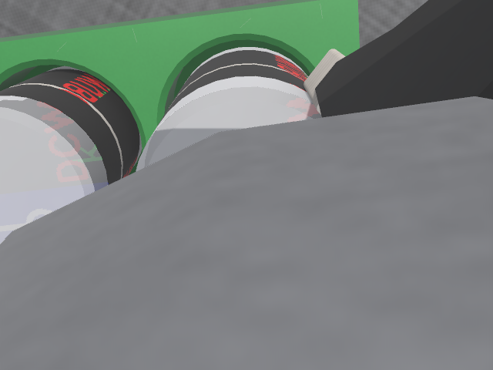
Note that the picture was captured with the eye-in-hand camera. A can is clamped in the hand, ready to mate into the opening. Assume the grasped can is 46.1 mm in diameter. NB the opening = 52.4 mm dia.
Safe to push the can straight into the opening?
Yes. It's lined up and straight, so push it straight in.

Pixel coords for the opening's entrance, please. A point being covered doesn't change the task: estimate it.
(245, 125)

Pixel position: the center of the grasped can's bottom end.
(248, 120)

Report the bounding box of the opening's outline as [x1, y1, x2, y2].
[163, 40, 326, 200]

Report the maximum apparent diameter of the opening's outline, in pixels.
163

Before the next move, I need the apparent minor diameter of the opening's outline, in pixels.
158

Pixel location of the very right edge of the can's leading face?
(314, 120)

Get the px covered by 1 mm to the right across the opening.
3.1

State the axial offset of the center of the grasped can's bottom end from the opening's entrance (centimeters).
0.0

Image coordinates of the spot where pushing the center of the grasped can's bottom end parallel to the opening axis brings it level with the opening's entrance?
(248, 120)

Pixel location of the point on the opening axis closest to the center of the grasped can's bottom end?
(245, 125)

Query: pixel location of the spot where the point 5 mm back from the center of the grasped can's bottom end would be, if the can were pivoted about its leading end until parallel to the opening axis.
(248, 124)
